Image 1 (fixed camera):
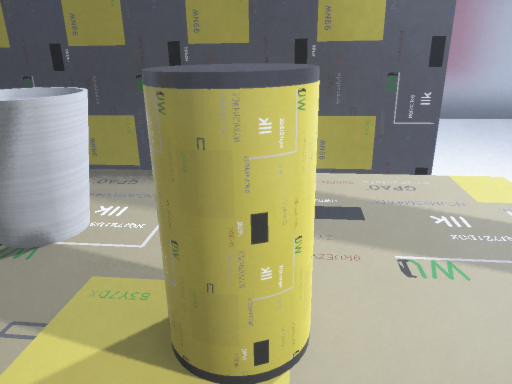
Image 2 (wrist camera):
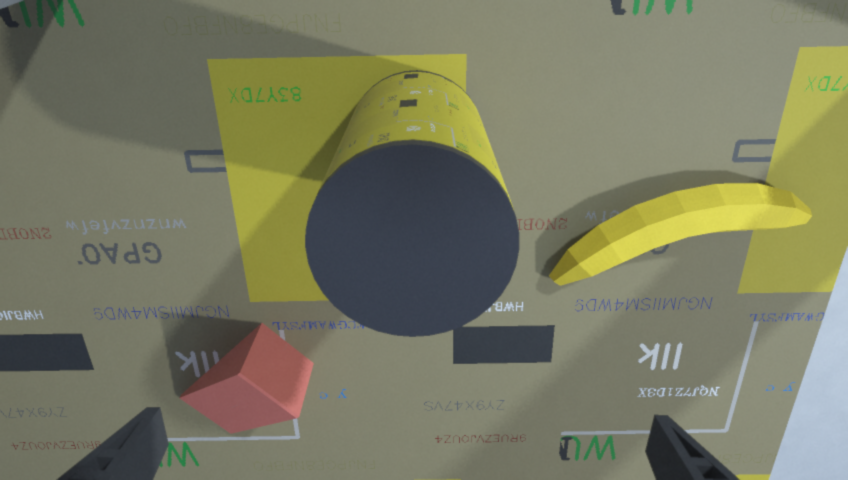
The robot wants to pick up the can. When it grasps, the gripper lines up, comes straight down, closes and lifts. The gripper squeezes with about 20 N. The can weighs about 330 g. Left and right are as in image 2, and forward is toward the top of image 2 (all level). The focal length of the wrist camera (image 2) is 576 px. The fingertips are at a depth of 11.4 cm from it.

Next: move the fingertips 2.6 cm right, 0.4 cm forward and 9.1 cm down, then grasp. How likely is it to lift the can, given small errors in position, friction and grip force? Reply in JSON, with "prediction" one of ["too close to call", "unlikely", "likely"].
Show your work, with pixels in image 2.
Open fingertips: (350, 219) and (634, 224)
Their height above the table: 10.3 cm
Way in: a finger hits the can at (333, 228).
Answer: {"prediction": "unlikely"}
